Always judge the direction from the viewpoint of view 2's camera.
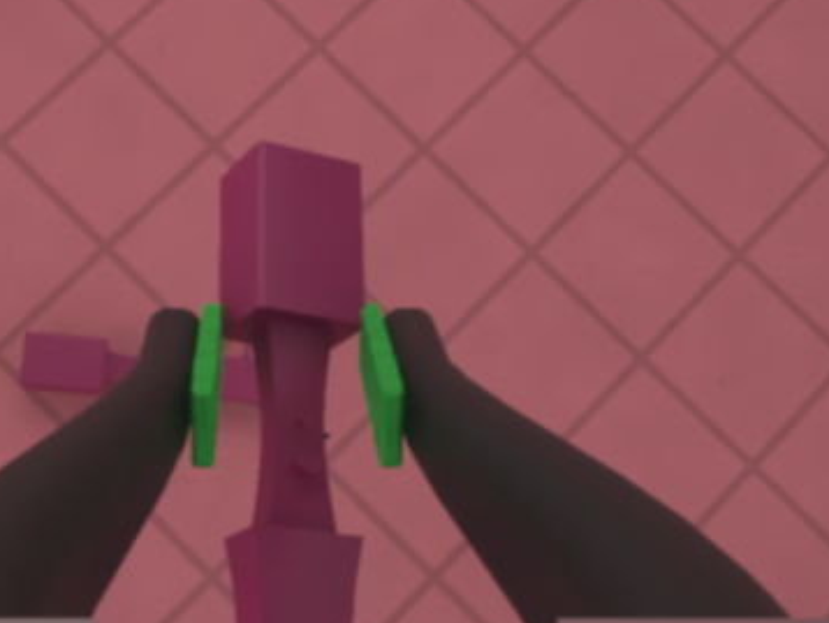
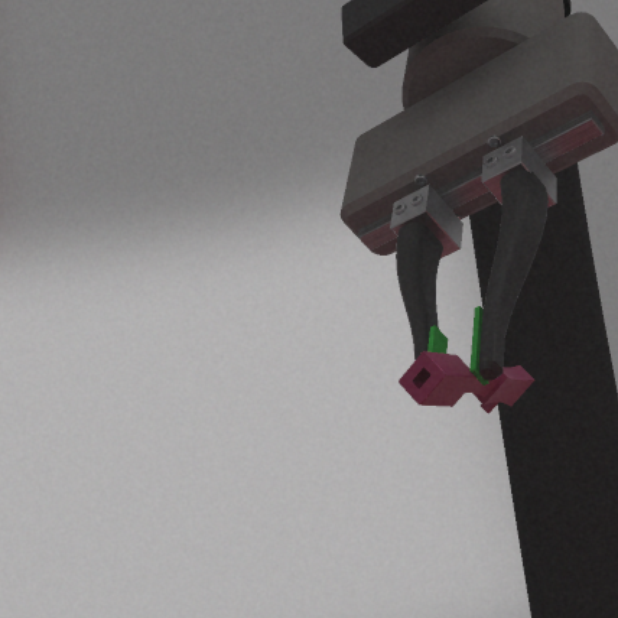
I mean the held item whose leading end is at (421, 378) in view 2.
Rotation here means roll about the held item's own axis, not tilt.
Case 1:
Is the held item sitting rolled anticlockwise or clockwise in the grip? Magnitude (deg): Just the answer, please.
27° anticlockwise
